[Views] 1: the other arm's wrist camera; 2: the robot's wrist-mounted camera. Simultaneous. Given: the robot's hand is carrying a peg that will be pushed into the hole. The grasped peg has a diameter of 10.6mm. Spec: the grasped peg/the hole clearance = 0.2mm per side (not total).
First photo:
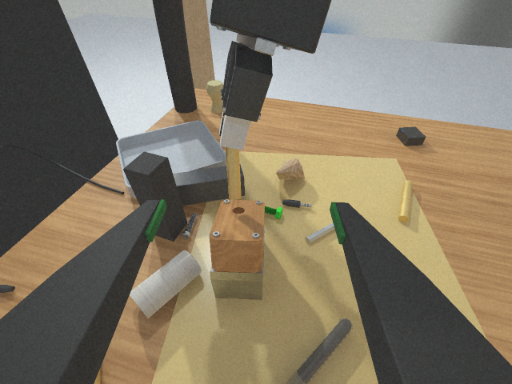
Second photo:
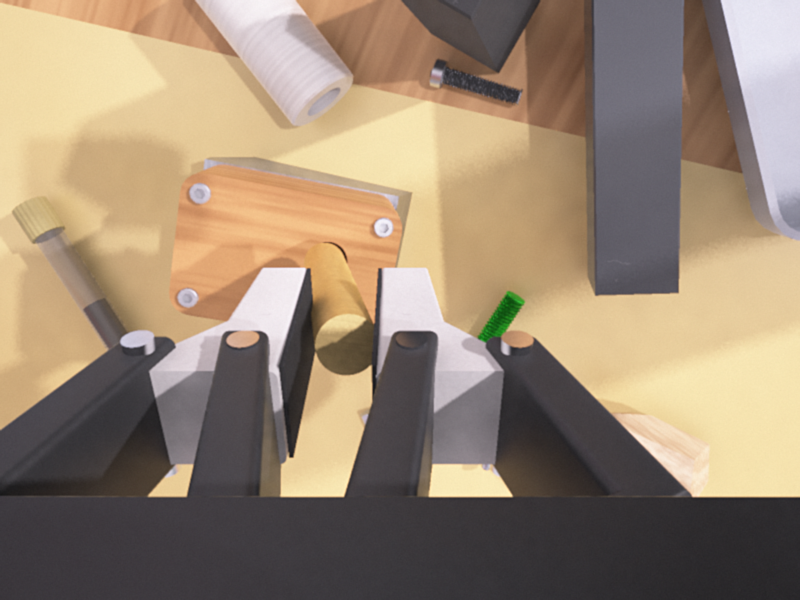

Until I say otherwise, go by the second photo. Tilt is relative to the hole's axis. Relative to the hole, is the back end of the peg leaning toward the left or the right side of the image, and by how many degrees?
Toward the right side, 5 degrees
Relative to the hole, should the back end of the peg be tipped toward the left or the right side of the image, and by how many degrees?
Toward the left side, 5 degrees
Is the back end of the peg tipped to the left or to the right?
right
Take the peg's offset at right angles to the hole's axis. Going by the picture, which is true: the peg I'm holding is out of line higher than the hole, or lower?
higher
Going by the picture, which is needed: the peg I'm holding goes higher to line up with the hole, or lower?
lower
